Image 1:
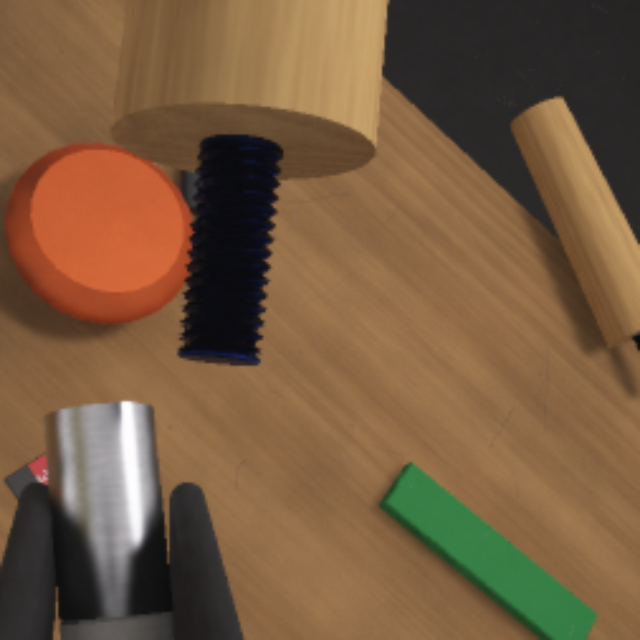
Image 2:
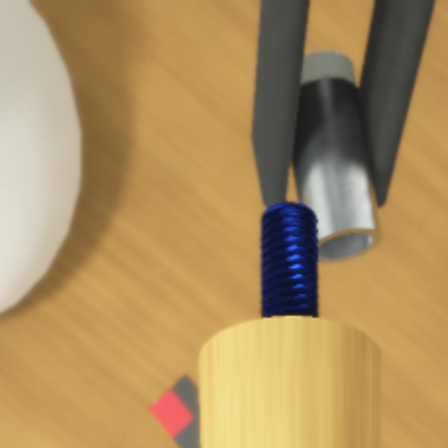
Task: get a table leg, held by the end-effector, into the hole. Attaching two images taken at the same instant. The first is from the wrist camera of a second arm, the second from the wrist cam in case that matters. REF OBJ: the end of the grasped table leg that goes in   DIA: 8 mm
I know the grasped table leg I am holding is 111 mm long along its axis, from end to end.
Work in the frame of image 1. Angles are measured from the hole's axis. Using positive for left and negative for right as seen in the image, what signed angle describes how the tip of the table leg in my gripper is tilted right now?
12°
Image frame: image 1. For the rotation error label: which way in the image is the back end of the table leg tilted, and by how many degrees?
Right, 12°
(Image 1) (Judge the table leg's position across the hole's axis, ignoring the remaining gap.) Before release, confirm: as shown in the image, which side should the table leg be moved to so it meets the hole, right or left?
Left
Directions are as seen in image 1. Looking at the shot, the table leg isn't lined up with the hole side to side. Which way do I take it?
Left
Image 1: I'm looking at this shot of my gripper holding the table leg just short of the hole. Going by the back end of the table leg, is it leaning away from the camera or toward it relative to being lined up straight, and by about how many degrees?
Toward the camera, 7°
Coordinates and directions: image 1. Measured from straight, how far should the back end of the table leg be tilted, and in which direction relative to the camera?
7°, away from the camera
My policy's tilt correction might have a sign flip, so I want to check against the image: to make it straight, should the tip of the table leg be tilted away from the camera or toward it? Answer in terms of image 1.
The tip should be tilted toward the camera.
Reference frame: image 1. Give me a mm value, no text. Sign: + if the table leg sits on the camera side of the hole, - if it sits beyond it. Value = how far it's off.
14.0
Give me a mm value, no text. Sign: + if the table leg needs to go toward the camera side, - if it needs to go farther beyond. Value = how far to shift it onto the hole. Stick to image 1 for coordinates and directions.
-14.0
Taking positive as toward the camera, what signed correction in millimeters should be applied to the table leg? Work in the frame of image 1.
-14.0 mm
